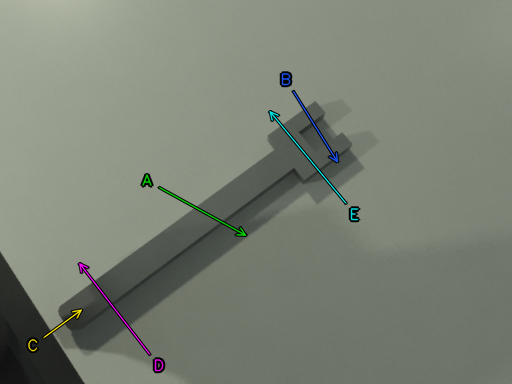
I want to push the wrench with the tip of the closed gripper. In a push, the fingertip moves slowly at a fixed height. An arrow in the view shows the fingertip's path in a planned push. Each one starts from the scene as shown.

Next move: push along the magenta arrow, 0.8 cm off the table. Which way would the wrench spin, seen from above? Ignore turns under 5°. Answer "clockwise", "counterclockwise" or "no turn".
clockwise

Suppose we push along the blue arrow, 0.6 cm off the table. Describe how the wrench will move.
It slides, and turns clockwise by about 20° (seen from above).

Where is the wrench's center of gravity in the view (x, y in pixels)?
(218, 209)
